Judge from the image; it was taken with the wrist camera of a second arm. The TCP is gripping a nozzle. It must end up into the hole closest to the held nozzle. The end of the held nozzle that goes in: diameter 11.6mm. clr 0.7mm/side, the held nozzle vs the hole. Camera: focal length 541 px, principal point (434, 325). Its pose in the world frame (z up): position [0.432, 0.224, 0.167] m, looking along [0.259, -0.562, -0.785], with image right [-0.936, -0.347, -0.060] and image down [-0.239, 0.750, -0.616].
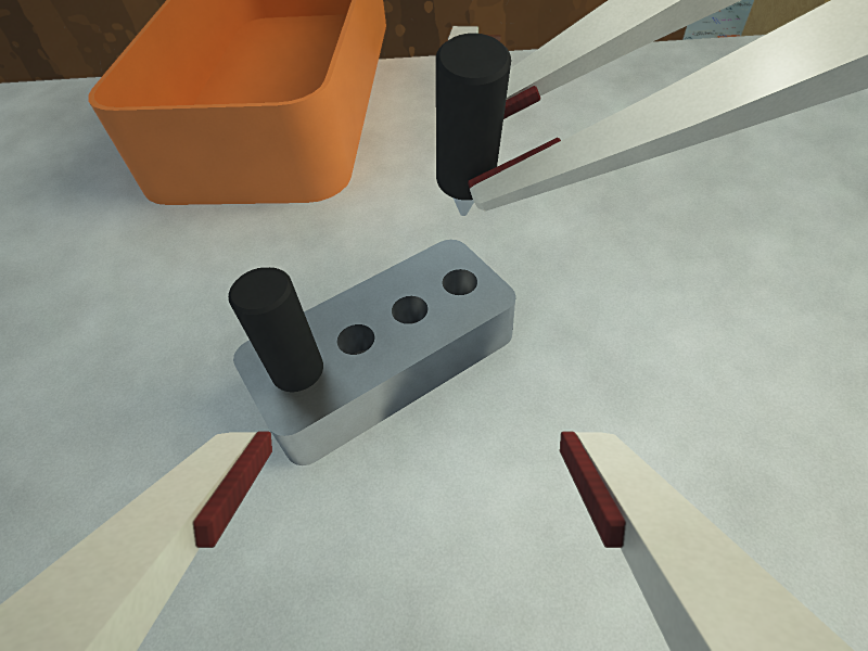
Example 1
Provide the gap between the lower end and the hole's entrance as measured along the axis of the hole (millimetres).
32 mm

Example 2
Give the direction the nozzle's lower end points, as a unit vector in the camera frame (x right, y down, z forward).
[0.01, 0.45, 0.89]

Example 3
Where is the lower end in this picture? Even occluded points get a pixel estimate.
(463, 213)

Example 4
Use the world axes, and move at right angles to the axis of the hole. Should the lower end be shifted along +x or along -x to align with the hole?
+x

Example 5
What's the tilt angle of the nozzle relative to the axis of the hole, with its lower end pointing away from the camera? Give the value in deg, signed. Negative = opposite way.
11

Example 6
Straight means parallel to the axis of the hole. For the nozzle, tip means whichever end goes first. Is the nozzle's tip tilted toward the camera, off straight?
No.

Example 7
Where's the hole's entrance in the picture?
(459, 282)

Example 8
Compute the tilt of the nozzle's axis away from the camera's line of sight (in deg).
38°

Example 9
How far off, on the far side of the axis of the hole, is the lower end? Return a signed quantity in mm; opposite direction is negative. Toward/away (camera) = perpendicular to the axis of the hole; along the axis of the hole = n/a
0

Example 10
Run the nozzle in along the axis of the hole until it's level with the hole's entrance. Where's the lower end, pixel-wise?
(465, 281)

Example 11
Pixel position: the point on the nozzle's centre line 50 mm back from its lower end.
(472, 78)

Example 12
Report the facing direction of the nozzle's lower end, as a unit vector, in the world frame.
[0.12, -0.17, -0.98]

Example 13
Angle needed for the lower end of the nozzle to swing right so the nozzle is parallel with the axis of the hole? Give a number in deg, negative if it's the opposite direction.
3

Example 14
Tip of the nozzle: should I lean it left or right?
Right.

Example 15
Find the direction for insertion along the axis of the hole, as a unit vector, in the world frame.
[0.00, 0.00, -1.00]

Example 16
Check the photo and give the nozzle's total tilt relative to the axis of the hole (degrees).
12°
